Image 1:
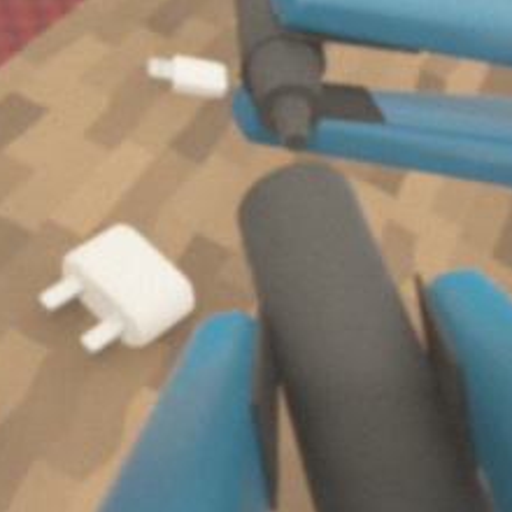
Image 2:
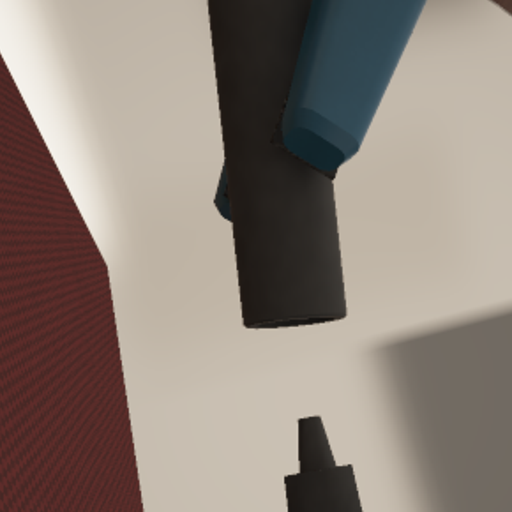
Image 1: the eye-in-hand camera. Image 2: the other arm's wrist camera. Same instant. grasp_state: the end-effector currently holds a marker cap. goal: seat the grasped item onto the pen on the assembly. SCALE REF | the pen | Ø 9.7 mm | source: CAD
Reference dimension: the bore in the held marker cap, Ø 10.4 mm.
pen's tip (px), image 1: (295, 143)
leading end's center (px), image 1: (296, 208)
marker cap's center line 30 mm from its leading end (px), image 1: (375, 432)
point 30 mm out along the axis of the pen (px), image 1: (325, 332)
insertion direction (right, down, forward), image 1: [-0.14, -0.58, 0.80]
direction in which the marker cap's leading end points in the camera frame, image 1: [-0.27, -0.55, 0.79]
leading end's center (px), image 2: (295, 322)
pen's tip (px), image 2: (309, 417)
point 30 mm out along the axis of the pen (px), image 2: (271, 193)
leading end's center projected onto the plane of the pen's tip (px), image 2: (311, 417)
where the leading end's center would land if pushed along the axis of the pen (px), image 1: (286, 138)
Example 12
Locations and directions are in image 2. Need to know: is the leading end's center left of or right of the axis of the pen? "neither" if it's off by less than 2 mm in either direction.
neither
